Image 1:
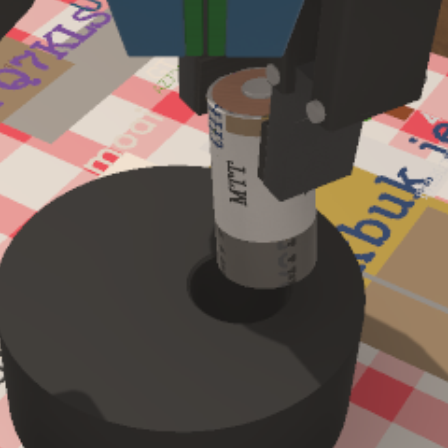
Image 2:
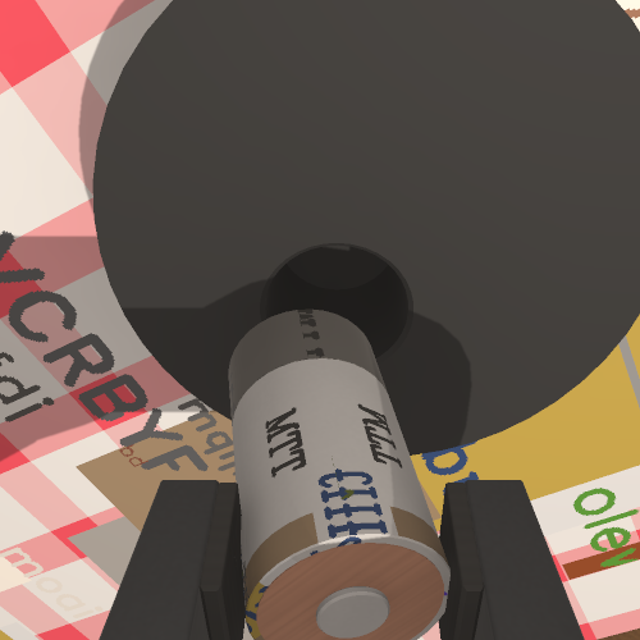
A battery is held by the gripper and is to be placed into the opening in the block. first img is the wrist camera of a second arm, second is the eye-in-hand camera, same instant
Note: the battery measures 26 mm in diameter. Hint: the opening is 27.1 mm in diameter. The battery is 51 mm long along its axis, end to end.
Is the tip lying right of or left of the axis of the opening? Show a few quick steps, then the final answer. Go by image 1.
Tip at [266, 259], opening at [239, 285]
Gap along the axis ≈ 12.9 mm
Pushed straight in, it lands at [264, 293]
Its miss has a component of 25.3 px right
Scale that way ≈ 3.67 px/mm
Offset = 25.3 / 3.67 = 6.9 mm
Answer: right

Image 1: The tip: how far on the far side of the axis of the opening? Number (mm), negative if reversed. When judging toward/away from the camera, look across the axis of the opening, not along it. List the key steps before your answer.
Image 1: tip at [266, 259], opening at [239, 285]
Image 2: tip at [302, 371], opening at [336, 313]
Let g be the gap along the axis, d the offset away from image 1's camera, and s the offset to the right in image 1
s ≈ 6.9 mm
In image 1 it looks 7.2 mm out along the axis: 0.7 g + 0.71 d - 0.01 s = 7.2
In image 2 it looks -6.0 mm across the axis (right is positive): 0.82 d - 0.57 s = -6.0
Solving: g = 12.9 mm, d = -2.5 mm
Answer: -2.5

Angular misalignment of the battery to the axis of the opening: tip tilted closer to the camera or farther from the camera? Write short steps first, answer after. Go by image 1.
Tip at [266, 259]
50 mm back along its center line: [260, 90]
If it were straight, that would be at [280, 106]
The difference has a component of 16.9 px farther from the camera
At about 2.52 px/mm, that's 16.9 / 2.52 = 6.7 mm
Its rear end leans asin(6.7 / 50) = 8° that way, so its tip points closer to the camera
Answer: closer

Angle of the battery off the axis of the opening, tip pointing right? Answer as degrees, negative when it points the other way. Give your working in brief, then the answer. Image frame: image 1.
Tip at [266, 259]
50 mm back along its center line: [260, 90]
If it were straight, that would be at [280, 106]
The difference has a component of 20.5 px left
At about 4.23 px/mm, that's 20.5 / 4.23 = 4.8 mm
Its rear end leans asin(4.8 / 50) = 6° that way, so its tip points right
Answer: 6
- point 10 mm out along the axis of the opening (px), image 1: [240, 258]
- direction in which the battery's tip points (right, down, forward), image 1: [0.06, 0.81, 0.59]
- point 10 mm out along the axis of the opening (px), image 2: [336, 342]
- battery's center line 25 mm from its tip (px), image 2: [322, 468]
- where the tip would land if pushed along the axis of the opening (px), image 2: [305, 331]

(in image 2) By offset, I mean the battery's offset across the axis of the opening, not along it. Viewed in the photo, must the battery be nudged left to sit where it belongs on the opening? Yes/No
No

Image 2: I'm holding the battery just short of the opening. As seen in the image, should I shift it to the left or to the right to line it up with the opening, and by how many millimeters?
To the right, 5.9 mm
